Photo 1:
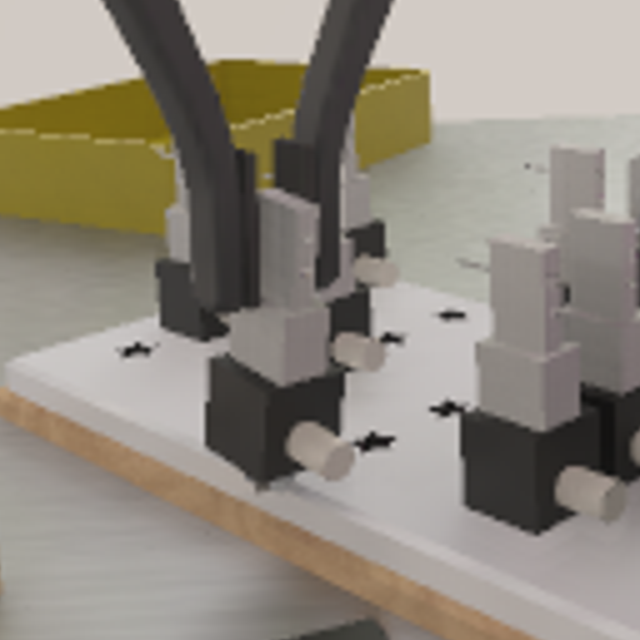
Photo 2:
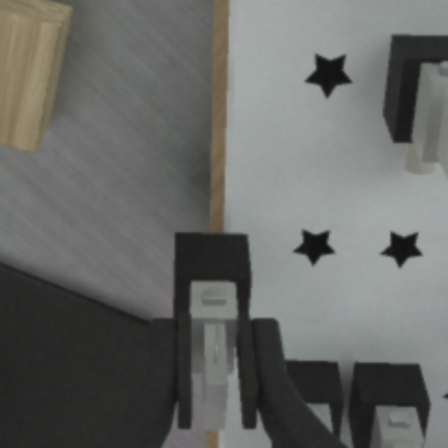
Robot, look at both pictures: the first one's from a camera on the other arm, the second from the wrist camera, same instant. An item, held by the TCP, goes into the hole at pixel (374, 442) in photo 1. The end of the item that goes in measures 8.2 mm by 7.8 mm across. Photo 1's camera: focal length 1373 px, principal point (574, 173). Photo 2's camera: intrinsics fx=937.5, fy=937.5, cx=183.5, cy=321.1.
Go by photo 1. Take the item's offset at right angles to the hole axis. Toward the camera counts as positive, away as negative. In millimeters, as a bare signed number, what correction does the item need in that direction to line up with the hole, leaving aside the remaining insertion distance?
-15
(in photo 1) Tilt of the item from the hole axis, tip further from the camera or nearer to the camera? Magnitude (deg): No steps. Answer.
4° further
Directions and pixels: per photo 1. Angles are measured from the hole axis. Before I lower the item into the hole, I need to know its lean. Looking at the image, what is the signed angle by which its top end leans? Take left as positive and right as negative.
-7°
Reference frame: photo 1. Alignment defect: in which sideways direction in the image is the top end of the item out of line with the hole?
Right
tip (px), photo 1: (270, 484)
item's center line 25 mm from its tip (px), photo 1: (278, 346)
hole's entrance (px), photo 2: (314, 246)
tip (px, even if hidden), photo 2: (209, 248)
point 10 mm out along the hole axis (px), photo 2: (317, 268)
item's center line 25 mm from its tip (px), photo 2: (211, 319)
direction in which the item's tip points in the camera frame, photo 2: [0.00, -0.63, 0.78]
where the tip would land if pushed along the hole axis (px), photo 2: (209, 246)
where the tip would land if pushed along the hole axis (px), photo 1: (270, 490)
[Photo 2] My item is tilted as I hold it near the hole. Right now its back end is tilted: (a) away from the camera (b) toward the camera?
a
